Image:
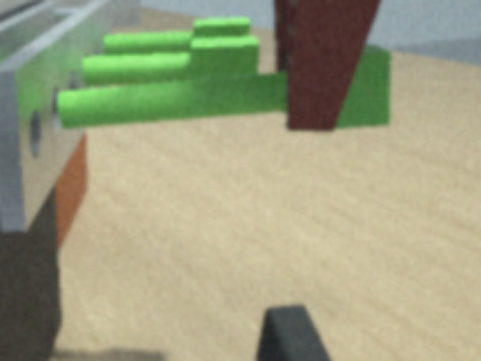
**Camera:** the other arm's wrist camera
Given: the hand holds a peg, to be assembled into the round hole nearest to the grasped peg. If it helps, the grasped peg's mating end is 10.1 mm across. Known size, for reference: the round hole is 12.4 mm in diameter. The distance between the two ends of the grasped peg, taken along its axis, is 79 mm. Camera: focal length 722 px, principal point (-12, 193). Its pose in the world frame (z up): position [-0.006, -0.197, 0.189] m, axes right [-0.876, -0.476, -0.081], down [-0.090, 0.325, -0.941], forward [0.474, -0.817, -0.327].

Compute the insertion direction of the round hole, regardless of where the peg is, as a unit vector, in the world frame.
[0.98, 0.22, 0.00]
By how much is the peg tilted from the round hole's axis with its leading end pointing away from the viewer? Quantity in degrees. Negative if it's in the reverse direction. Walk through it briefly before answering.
If it were straight, the peg would be seen about 79° from end-on
It's seen about 78° from end-on
Its back end leans 79 - 78 = 1° toward the viewer, so its leading end points away from the viewer
Answer: 1
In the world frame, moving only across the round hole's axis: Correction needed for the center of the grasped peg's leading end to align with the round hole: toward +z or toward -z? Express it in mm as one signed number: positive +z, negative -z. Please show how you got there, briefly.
Move toward the bottom of the picture ≈ -0.7 mm, along [-0.05, 0.22, -0.97]
Move away from the viewer ≈ 3.4 mm, along [0.21, -0.95, -0.23]
z: -0.7 × -0.97 + 3.4 × -0.23 = -0.1 mm
Answer: -0.1
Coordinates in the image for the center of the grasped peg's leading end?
(62, 111)
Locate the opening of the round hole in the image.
(56, 108)
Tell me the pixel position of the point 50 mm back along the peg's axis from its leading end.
(254, 94)
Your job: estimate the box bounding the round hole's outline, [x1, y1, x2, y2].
[52, 86, 60, 130]
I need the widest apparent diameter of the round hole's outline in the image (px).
44 px
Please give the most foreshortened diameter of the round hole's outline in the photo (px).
9 px
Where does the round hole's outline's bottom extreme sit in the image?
(56, 130)
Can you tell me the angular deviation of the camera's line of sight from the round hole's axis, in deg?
79 degrees
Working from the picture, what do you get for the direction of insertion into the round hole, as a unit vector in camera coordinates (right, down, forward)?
[-0.96, -0.02, 0.28]
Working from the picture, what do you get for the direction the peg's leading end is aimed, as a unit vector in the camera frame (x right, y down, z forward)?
[-0.95, 0.05, 0.31]
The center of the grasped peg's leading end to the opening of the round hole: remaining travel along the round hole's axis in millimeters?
2.3 mm
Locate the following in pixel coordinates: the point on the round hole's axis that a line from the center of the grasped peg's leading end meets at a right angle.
(64, 108)
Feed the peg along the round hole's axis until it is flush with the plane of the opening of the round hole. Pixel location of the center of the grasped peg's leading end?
(54, 111)
